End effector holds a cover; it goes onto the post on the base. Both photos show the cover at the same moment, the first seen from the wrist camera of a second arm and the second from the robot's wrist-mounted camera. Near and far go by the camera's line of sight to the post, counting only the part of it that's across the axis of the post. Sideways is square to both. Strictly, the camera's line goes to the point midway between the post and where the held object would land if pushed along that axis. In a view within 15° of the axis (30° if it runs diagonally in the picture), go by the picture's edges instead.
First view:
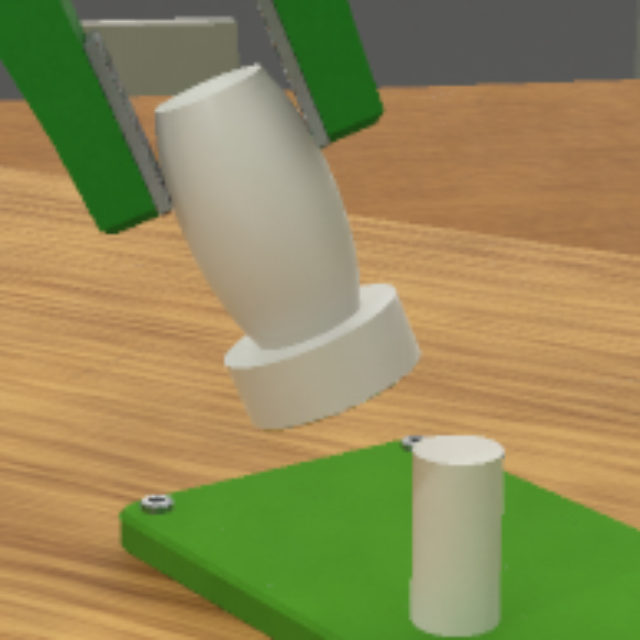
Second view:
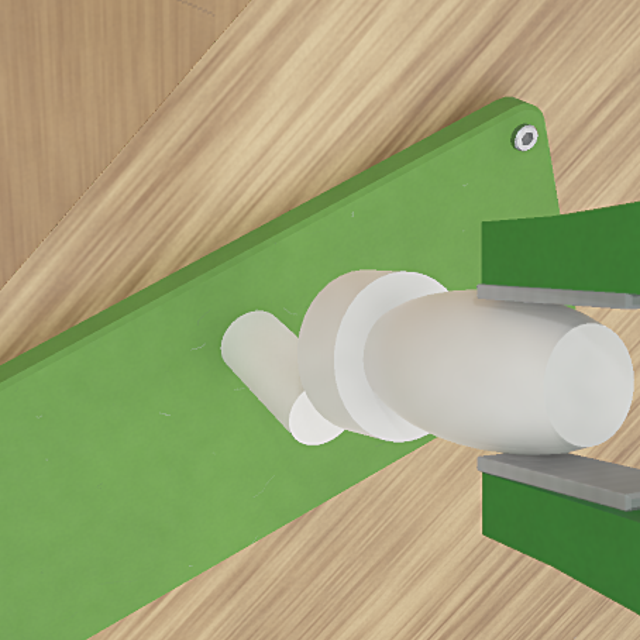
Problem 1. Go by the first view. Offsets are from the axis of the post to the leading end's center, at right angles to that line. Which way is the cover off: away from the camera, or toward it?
toward
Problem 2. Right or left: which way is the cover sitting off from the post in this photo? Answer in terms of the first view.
left
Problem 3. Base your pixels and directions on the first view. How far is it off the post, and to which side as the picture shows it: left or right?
15 mm to the left
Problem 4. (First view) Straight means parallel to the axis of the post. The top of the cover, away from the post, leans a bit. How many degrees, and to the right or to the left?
22.2° to the left
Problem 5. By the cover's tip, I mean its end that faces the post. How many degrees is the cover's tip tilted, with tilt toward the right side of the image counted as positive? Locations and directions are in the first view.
22.2°
